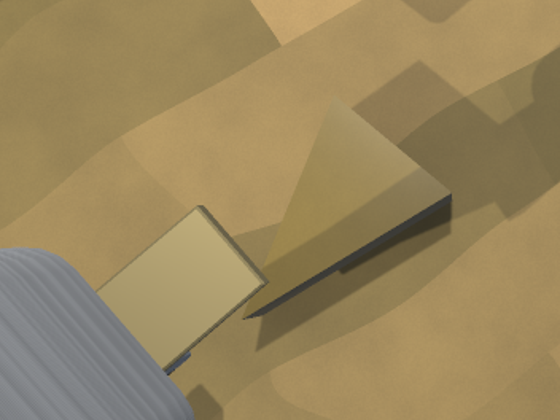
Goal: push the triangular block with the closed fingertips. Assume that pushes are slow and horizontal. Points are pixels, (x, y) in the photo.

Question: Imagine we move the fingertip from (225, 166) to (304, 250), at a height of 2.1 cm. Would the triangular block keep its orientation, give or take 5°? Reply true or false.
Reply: false
